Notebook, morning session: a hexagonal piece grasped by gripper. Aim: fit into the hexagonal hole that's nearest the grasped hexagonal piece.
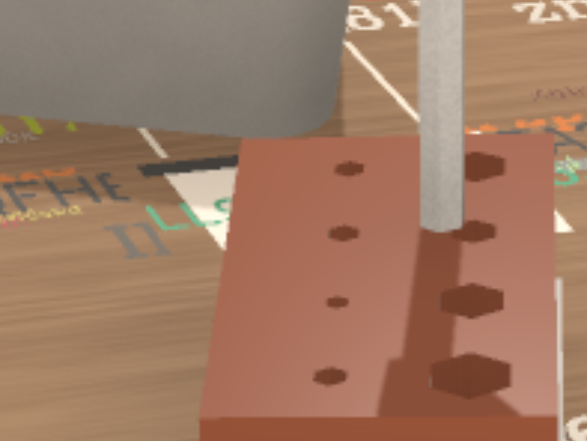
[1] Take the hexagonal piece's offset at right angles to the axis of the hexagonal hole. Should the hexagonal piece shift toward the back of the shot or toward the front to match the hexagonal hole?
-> Toward the front

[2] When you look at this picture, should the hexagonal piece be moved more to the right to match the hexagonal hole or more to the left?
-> right
